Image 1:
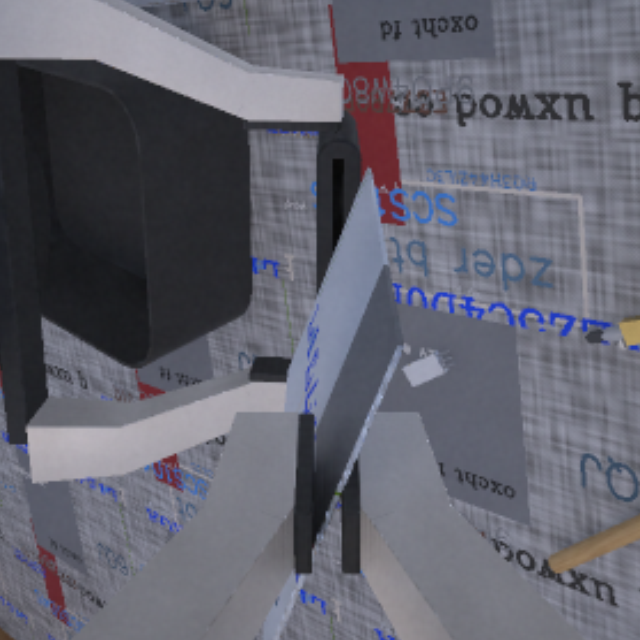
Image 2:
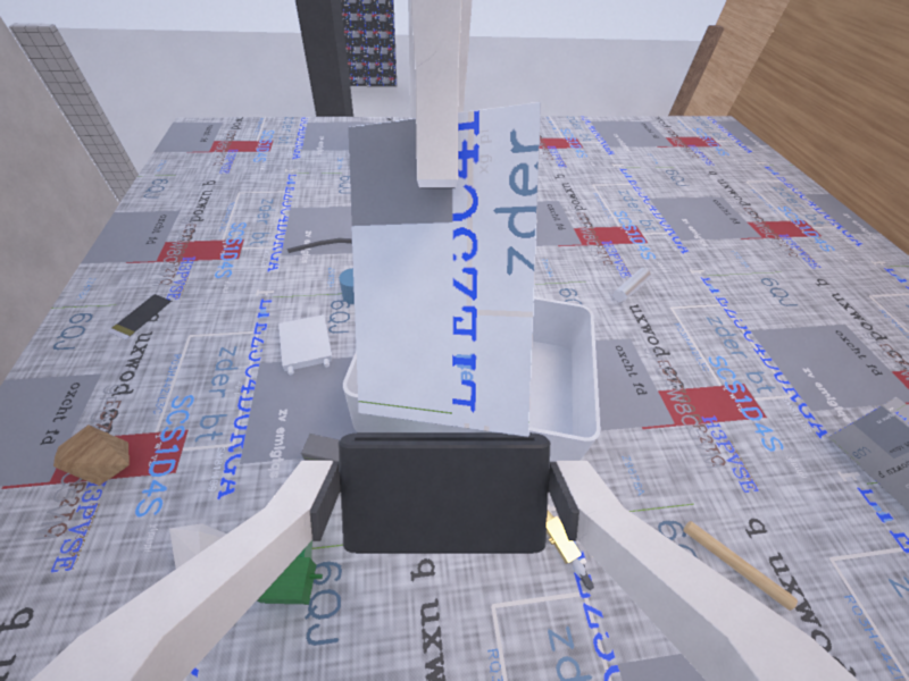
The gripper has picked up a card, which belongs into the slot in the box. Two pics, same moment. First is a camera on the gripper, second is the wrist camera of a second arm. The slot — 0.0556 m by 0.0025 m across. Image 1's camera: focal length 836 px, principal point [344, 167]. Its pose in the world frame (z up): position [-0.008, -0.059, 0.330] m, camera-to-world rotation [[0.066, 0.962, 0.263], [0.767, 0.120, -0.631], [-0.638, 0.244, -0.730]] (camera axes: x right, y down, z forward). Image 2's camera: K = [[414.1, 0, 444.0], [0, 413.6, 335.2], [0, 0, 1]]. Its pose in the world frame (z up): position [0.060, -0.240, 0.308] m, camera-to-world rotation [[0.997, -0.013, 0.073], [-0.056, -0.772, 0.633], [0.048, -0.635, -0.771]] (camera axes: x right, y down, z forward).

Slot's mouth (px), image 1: [337, 271]
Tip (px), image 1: [328, 272]
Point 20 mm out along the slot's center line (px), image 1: [338, 306]
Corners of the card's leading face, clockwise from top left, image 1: [365, 172], [369, 174], [293, 366], [289, 365]
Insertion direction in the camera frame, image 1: [-0.02, -0.26, 0.96]
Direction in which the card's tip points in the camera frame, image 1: [-0.02, -0.26, 0.96]
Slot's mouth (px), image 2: [444, 438]
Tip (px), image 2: [437, 423]
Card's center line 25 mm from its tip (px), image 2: [437, 341]
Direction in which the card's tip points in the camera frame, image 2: [0.00, 0.99, 0.17]
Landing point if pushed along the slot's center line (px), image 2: [437, 441]
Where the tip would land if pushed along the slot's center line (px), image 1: [328, 263]
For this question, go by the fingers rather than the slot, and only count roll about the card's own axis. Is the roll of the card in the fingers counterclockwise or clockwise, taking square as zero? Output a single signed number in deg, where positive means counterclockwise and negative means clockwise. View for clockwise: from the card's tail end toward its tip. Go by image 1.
-20
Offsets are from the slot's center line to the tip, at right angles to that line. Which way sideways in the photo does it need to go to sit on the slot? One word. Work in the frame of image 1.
right
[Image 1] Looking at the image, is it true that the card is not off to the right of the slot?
Yes
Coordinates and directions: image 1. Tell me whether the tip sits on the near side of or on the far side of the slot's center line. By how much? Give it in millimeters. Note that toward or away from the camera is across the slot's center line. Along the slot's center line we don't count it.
Near side, 2 mm
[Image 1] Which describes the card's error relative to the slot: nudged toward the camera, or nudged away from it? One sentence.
It's nudged toward the camera.
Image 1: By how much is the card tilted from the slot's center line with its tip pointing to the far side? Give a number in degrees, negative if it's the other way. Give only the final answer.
0
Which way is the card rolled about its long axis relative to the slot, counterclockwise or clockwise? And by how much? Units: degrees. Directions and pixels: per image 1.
Clockwise, 20°
